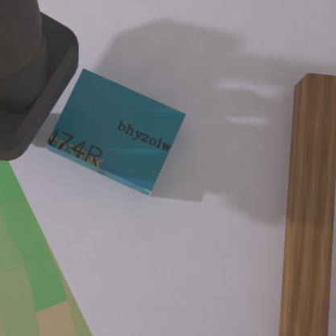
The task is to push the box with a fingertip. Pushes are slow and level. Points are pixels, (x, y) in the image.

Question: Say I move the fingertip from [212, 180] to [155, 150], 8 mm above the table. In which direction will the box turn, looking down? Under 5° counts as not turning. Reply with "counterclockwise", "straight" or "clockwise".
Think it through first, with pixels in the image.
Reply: In the image, it goes mostly left.
The center of mass is at [115, 132].
The push's line passes through the center of mass.
Pushing left, through the center of mass, slides it with almost no turn.
Answer: straight
